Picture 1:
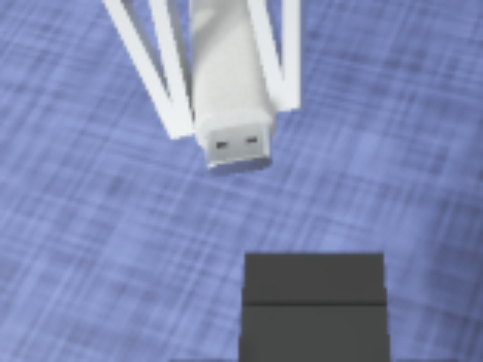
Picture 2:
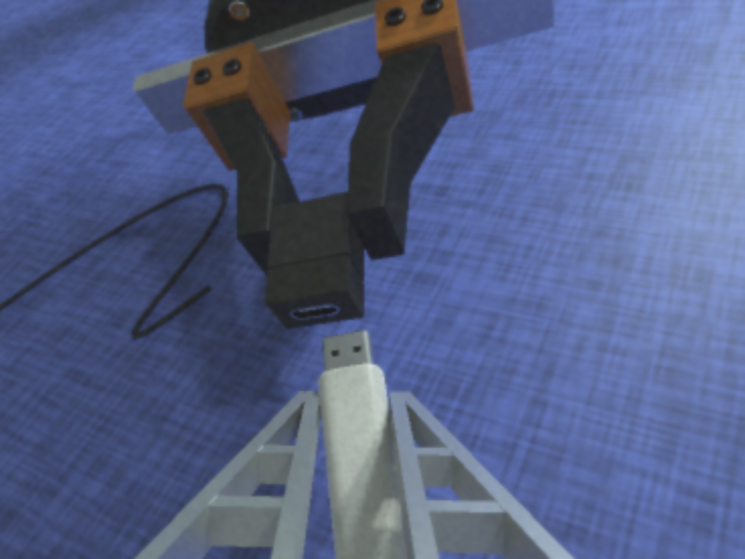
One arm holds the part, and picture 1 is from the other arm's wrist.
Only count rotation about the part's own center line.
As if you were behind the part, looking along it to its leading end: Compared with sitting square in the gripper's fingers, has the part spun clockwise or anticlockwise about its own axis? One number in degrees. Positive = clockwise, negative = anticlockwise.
-11

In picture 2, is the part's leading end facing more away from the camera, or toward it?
away

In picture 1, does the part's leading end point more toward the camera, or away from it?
toward
